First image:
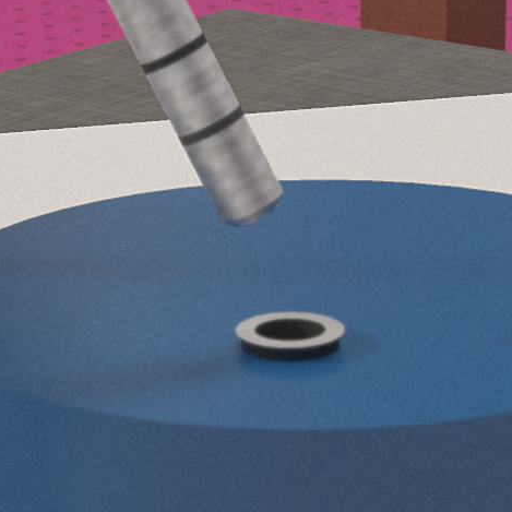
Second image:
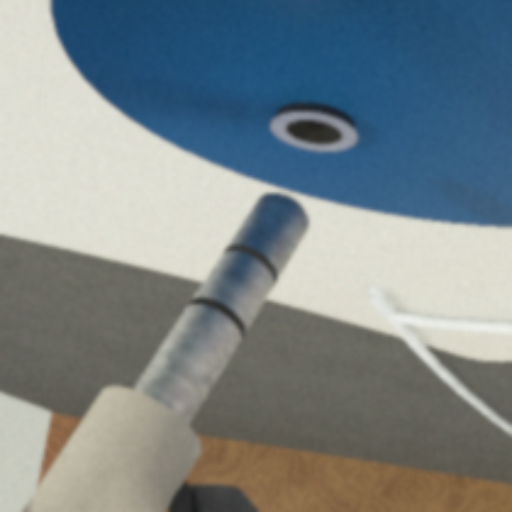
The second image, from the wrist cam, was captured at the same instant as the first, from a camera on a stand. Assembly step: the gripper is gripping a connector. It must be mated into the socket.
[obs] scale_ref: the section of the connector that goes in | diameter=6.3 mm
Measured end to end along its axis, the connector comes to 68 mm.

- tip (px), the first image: (256, 215)
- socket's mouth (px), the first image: (290, 330)
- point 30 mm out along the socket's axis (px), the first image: (288, 14)
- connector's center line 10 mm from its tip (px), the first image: (208, 120)
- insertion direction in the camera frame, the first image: [0.05, 0.94, 0.35]
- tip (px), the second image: (287, 208)
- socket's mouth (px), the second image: (314, 132)
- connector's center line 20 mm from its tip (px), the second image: (201, 344)
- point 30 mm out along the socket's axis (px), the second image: (277, 384)
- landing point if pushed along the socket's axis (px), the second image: (299, 120)
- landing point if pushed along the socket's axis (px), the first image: (258, 326)
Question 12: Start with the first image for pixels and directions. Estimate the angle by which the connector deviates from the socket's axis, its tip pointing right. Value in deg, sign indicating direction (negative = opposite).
26
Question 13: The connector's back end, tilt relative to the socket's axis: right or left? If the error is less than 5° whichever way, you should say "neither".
left
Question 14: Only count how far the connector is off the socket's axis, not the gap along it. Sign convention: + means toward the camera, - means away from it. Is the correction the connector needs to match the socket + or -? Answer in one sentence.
The correction is +.
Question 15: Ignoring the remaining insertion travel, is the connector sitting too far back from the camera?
Yes.
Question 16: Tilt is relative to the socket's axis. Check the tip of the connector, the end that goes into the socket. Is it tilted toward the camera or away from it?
Toward the camera
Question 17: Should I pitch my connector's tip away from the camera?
Yes.
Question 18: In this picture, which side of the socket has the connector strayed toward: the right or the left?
It has strayed toward the left.
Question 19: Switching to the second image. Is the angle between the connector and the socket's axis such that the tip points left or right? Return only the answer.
right
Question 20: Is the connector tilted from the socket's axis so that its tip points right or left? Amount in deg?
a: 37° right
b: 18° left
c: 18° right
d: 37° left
c
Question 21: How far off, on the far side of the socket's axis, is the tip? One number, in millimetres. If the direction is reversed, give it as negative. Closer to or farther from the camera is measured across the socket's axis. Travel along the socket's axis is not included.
-2.6
